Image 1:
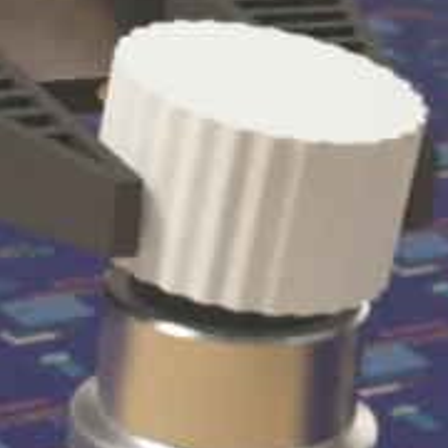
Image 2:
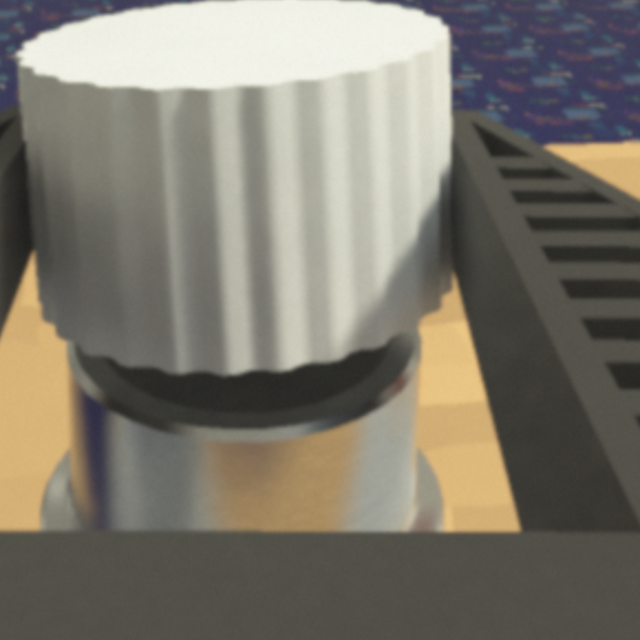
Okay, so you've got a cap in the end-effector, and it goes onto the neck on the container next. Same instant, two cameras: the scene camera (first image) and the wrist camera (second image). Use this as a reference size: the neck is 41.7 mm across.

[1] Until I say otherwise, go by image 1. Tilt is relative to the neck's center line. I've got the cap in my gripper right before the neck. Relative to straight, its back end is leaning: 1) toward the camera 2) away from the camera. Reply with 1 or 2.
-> 1
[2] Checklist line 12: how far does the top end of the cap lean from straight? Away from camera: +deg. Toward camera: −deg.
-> -2°
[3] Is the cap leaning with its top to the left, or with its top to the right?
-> Top to the right
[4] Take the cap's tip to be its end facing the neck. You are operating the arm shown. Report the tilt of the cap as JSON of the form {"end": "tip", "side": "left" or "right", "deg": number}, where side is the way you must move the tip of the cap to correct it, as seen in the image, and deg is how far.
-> {"end": "tip", "side": "right", "deg": 6}
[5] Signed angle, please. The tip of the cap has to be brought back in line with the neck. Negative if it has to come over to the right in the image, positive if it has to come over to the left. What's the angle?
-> -6°
